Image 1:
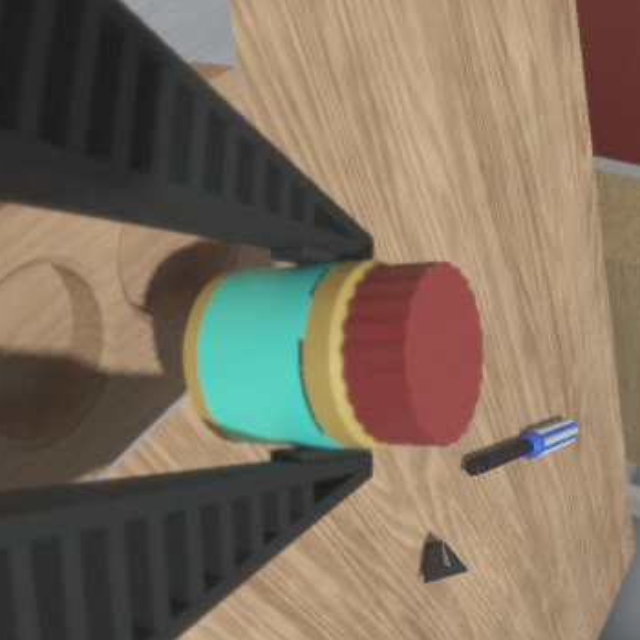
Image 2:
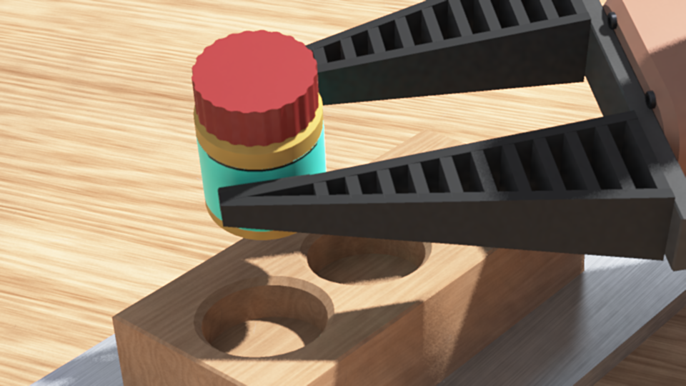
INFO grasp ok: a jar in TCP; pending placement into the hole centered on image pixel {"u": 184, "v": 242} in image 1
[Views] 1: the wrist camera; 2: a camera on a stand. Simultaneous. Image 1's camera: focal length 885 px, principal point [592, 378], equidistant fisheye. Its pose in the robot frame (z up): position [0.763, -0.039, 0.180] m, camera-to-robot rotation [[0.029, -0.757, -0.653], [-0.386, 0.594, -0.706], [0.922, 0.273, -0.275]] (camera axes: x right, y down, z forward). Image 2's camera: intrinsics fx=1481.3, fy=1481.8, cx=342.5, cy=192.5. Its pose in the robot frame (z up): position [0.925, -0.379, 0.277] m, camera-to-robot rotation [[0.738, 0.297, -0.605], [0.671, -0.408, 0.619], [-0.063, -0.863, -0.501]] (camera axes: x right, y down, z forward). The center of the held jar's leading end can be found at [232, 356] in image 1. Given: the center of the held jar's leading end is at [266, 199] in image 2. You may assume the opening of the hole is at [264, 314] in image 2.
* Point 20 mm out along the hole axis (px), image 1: [249, 260]
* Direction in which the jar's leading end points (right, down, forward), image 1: [-0.96, 0.00, 0.27]
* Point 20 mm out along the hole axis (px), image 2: [257, 255]
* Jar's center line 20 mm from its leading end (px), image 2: [261, 149]
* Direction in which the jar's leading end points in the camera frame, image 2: [0.03, 0.70, 0.72]
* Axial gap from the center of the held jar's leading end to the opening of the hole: 25.8 mm
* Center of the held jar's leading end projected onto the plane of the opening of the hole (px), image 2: [274, 275]
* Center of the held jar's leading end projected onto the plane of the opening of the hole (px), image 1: [148, 326]
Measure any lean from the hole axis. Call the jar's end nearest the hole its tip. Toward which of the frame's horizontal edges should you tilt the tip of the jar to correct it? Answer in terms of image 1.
Toward the top edge
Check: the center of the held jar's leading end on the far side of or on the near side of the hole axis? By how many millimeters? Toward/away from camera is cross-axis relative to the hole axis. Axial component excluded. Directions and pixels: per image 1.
2.9 mm to the near side
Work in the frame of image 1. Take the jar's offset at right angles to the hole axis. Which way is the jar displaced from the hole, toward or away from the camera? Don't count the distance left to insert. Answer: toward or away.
toward
